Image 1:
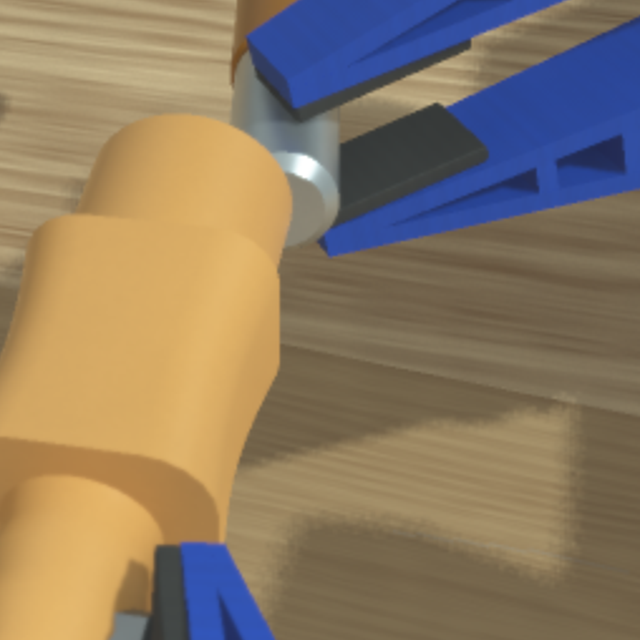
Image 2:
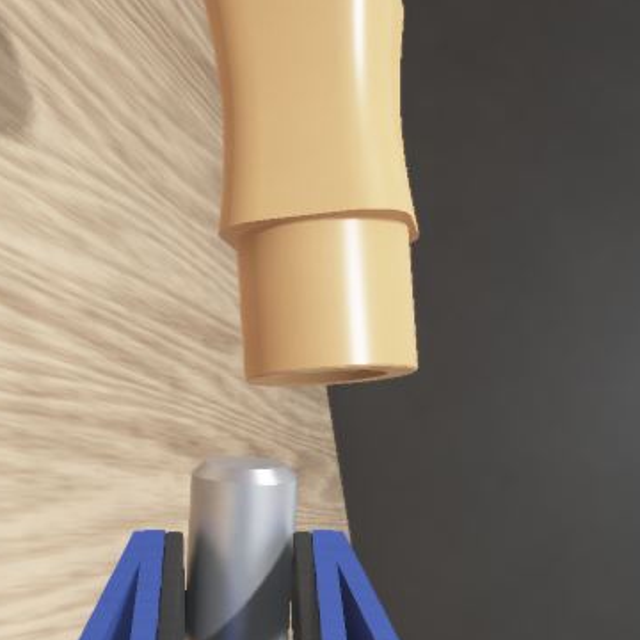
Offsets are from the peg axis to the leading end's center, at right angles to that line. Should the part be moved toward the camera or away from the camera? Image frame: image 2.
toward the camera
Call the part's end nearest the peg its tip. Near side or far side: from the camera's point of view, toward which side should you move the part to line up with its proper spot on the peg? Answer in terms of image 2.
Near side
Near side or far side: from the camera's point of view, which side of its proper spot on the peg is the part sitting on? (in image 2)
Far side
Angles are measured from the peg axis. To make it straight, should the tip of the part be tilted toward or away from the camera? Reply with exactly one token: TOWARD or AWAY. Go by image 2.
AWAY
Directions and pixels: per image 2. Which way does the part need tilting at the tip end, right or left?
Left
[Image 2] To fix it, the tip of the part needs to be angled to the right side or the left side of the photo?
It needs to be angled to the left side.
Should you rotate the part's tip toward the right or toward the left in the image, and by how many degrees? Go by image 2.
Toward the left, 7°
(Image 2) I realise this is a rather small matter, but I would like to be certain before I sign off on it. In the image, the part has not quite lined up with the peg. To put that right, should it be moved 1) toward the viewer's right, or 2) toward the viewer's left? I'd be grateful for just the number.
2
